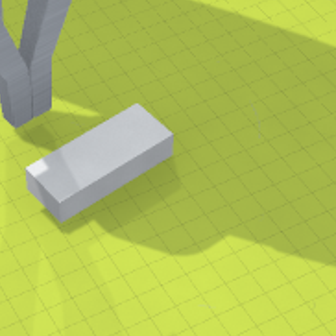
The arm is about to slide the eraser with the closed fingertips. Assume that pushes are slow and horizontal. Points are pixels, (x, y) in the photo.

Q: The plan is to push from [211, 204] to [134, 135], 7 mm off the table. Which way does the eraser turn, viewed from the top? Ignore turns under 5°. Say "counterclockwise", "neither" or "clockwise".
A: counterclockwise
